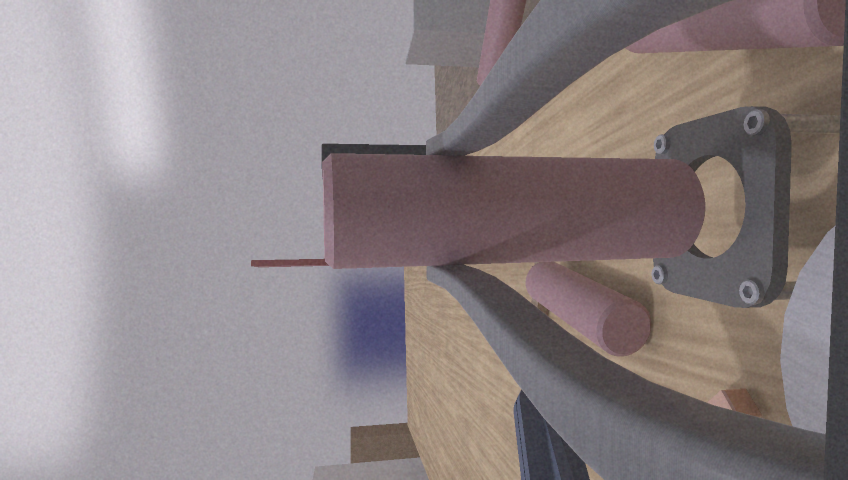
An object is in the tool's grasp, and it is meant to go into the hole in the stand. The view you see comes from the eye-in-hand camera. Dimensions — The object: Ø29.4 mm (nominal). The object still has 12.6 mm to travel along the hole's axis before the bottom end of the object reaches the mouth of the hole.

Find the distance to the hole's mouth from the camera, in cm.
17.5 cm

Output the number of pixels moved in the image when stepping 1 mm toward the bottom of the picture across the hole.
3.2

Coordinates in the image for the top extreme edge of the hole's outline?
[706, 155]

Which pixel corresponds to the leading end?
[673, 208]

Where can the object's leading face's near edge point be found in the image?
[705, 208]

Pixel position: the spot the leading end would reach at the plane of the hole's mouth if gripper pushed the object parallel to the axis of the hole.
[710, 208]

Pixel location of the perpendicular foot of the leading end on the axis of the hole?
[667, 207]

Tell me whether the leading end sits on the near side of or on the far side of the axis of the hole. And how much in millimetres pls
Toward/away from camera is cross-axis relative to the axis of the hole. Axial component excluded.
2.6 mm to the near side

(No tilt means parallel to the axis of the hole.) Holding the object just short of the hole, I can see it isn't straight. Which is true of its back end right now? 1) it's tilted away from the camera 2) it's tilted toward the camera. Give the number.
2

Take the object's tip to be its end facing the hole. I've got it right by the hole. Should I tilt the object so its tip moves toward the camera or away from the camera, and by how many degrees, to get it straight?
Tip toward the camera, 3.4°

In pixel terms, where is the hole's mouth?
[704, 207]

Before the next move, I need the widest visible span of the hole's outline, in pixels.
103

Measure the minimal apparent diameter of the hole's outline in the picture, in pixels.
73
